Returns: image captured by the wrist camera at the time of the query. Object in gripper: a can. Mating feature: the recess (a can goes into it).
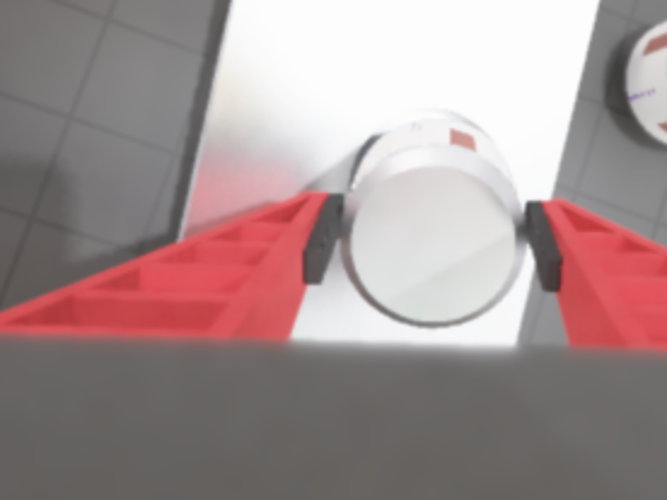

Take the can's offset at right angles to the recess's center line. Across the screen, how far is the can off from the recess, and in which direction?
1 mm to the left
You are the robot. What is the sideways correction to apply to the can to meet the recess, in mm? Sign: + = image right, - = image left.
+1 mm
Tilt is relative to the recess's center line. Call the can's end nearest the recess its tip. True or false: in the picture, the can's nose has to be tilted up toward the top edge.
False
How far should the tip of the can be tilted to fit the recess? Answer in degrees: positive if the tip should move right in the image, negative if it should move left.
-11.5°
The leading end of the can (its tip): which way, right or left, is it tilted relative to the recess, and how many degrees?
Right, 11.5°
